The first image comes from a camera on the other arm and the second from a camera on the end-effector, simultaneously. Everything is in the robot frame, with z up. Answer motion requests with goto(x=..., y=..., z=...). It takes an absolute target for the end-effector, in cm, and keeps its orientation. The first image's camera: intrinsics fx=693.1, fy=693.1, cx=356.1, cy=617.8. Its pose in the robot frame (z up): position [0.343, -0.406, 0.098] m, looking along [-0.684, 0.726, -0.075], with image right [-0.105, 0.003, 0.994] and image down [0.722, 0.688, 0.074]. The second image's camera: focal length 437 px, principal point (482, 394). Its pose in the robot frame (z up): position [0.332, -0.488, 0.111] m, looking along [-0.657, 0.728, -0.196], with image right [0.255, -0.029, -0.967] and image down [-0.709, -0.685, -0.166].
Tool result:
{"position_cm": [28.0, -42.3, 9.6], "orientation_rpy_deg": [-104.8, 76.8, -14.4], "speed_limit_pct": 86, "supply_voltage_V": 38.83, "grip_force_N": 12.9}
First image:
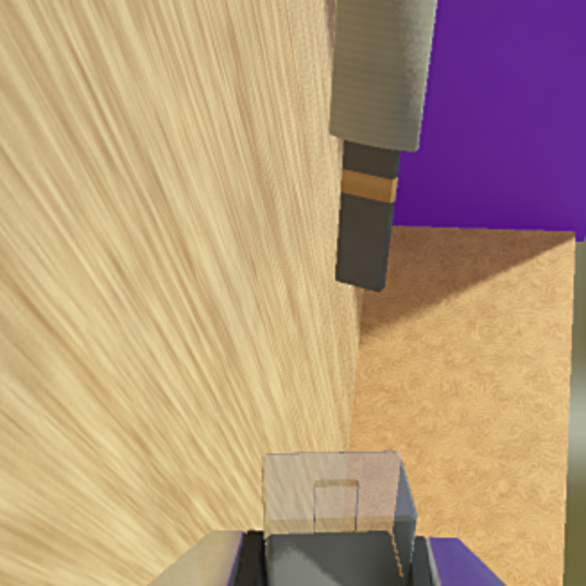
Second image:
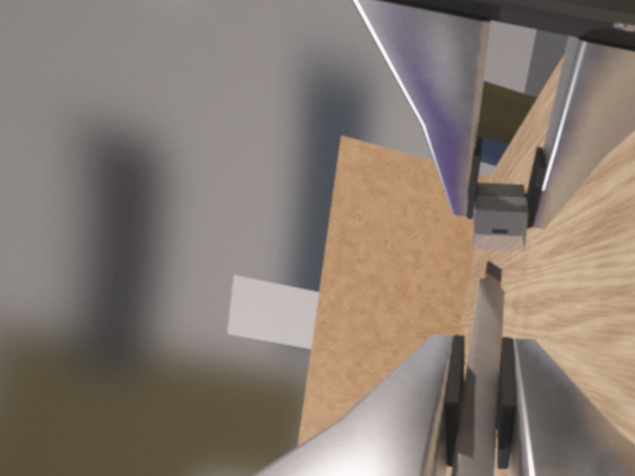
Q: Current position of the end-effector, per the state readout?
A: [28.0, -42.3, 9.6]

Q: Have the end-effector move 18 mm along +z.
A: goto(x=28.0, y=-42.3, z=11.4)

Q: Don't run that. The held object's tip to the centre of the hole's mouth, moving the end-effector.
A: goto(x=28.2, y=-40.3, z=9.4)

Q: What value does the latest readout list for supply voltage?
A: 38.83 V
